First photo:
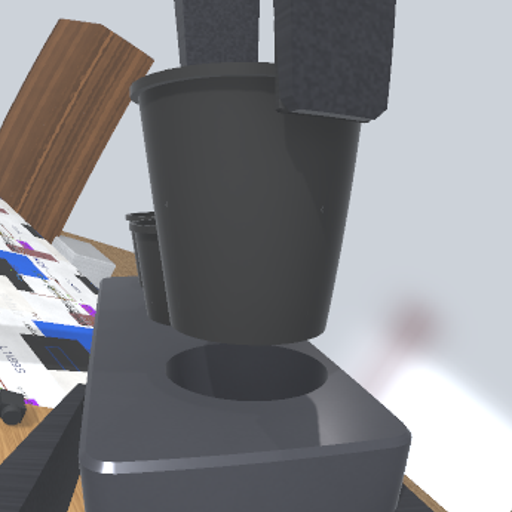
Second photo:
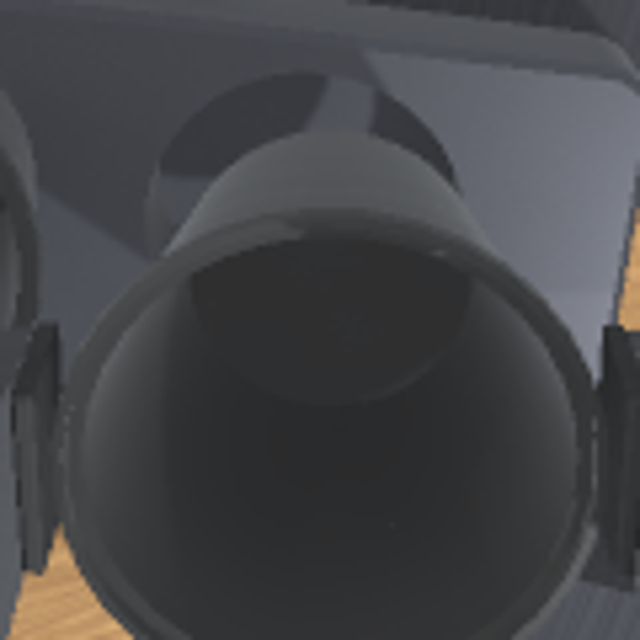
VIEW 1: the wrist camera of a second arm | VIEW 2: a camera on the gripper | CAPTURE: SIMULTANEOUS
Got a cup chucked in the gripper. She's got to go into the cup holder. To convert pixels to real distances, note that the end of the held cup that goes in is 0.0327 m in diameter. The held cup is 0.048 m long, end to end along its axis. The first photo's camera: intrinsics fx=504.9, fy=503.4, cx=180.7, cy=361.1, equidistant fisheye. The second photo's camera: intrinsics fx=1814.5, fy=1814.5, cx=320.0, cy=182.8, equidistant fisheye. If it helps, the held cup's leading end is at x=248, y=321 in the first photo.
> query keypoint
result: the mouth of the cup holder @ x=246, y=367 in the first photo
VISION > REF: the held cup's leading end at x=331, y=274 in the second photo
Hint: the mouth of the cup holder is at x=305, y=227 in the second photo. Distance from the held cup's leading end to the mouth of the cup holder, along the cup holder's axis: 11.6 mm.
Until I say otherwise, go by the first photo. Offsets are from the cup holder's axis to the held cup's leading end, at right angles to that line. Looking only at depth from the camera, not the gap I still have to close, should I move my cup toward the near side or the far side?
Toward the far side.
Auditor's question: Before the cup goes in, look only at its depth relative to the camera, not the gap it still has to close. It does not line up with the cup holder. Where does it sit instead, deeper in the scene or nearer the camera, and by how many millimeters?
Nearer the camera, 3.2 mm
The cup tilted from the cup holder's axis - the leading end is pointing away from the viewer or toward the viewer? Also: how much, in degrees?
0°
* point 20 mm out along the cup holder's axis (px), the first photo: x=249, y=279
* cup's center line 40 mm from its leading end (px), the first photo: x=251, y=128
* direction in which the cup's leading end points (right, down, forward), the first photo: [0.01, 0.94, 0.34]
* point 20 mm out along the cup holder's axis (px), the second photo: x=302, y=292
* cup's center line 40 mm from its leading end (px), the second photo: x=330, y=438
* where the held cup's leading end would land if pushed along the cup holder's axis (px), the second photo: x=331, y=237
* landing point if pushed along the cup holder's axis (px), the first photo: x=246, y=372
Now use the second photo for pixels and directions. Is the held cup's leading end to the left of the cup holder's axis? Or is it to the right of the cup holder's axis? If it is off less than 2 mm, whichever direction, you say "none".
right
